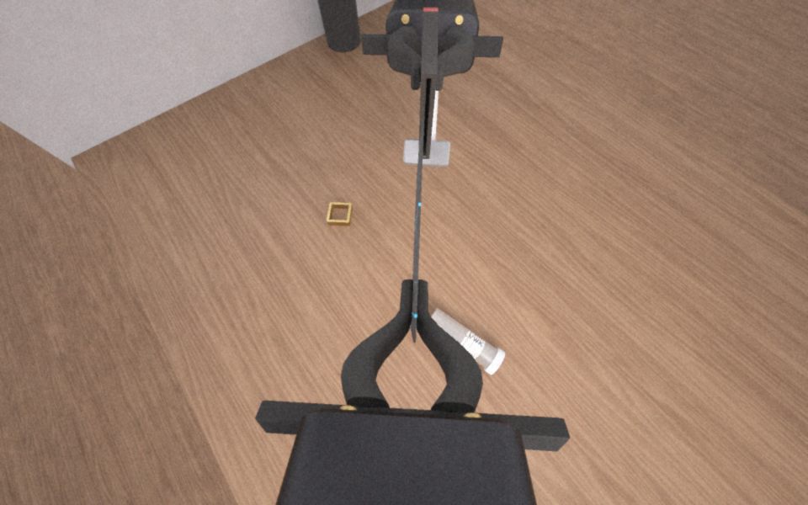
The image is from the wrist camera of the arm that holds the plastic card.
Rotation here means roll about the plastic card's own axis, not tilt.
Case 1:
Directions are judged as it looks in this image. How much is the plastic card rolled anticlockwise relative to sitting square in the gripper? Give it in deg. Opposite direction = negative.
-2
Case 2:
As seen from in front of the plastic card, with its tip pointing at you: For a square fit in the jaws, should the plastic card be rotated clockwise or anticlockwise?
clockwise
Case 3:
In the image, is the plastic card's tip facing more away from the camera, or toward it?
away
